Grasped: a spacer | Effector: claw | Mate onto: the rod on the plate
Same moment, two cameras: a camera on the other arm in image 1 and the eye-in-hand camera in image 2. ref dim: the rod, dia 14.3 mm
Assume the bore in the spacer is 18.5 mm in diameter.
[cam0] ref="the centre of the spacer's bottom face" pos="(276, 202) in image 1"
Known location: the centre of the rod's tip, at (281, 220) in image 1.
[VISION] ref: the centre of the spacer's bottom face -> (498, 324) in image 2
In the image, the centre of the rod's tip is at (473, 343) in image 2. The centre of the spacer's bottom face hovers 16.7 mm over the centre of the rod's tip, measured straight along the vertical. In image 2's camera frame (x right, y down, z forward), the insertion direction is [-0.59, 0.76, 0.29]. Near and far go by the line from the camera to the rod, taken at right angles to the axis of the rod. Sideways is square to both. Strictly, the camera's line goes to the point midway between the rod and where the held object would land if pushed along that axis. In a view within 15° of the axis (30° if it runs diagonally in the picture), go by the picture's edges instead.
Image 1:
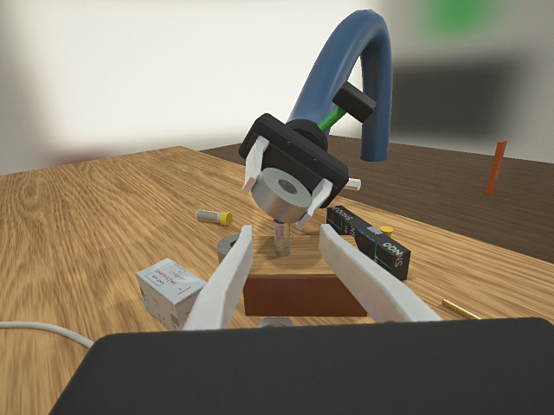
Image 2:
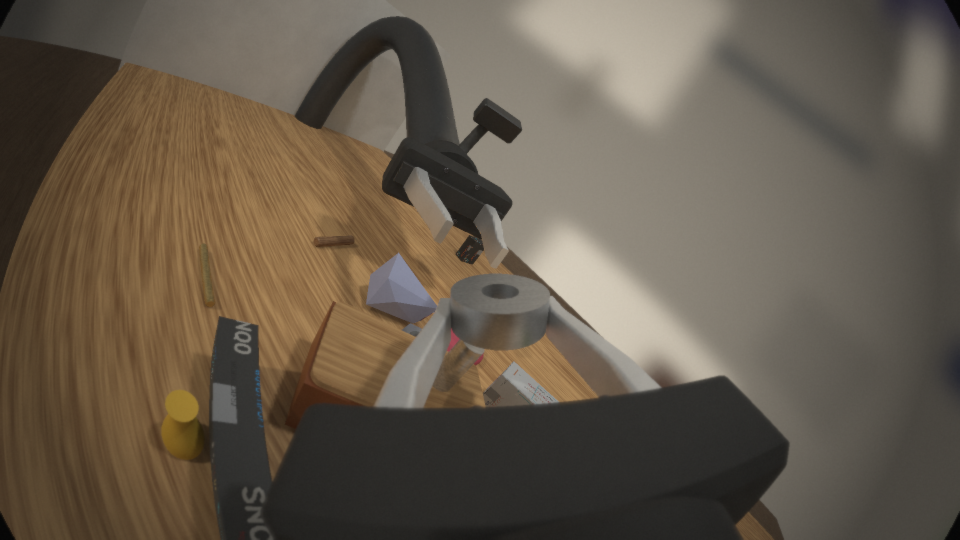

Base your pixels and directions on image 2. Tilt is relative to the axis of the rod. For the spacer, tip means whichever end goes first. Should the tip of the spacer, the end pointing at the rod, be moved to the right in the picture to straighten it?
No

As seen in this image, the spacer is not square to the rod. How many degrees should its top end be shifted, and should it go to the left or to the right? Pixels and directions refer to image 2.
32.8 degrees, to the right

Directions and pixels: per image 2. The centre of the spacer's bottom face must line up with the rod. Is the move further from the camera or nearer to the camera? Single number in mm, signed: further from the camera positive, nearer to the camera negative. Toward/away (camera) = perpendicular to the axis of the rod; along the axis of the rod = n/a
-2.5

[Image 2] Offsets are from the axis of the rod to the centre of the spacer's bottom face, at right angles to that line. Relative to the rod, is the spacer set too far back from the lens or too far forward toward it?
Too far back from the lens, 2.5 mm.

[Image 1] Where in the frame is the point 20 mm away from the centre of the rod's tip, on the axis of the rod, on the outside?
(280, 199)

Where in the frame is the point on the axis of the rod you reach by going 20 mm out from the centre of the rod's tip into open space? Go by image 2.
(496, 317)

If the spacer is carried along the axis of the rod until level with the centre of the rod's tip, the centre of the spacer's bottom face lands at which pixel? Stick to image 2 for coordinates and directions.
(479, 346)

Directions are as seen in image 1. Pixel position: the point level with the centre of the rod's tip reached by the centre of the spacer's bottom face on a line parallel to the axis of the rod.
(276, 220)
